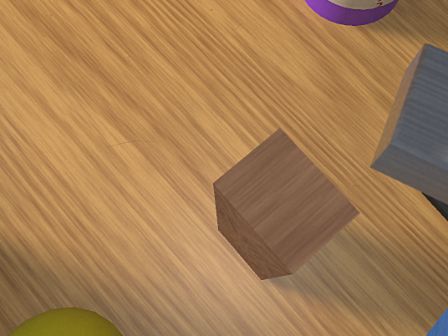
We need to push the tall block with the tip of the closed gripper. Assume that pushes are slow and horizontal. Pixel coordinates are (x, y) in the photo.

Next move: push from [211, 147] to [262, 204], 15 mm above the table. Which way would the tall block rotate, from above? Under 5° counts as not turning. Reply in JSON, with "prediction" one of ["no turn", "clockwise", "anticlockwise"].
{"prediction": "clockwise"}
